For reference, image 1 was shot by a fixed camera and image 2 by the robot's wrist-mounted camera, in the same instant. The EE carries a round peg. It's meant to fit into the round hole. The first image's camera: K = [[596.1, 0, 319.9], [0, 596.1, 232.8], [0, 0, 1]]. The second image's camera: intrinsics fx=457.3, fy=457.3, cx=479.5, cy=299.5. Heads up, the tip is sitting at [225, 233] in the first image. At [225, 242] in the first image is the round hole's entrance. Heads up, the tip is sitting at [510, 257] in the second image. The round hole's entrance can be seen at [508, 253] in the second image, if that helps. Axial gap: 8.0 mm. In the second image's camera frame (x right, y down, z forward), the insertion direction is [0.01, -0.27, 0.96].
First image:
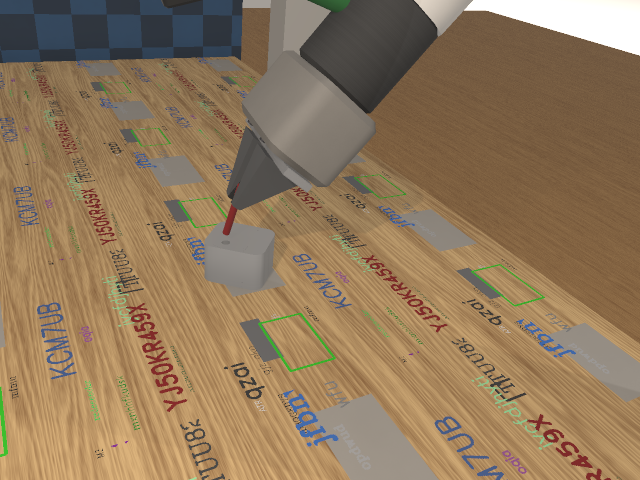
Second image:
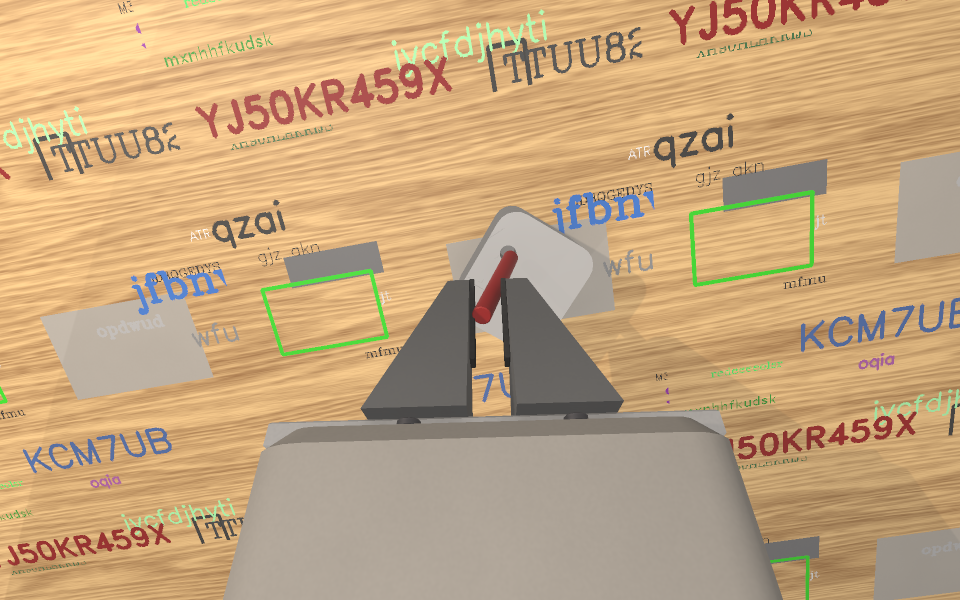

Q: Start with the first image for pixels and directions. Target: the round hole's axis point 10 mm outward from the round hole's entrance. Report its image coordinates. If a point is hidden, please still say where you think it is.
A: [226, 231]
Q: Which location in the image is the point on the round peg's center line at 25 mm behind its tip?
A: [233, 208]
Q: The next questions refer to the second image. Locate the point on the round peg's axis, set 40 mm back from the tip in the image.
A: [487, 304]
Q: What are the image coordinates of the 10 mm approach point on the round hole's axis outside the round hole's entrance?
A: [509, 258]
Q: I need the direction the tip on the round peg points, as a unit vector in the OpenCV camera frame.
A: [0.23, -0.43, 0.87]
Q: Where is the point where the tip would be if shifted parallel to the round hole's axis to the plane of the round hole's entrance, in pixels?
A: [509, 253]
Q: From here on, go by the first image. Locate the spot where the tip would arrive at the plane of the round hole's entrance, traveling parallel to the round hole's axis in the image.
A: [225, 242]
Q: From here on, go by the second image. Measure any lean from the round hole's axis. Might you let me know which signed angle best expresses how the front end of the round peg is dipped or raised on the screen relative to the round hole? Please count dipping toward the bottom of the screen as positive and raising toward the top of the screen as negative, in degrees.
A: -10°
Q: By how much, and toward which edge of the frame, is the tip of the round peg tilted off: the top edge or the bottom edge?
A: 10° toward the top edge
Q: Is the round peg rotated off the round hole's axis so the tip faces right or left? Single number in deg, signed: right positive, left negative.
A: +13
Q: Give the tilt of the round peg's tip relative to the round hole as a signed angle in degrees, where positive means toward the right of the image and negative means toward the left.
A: +13°
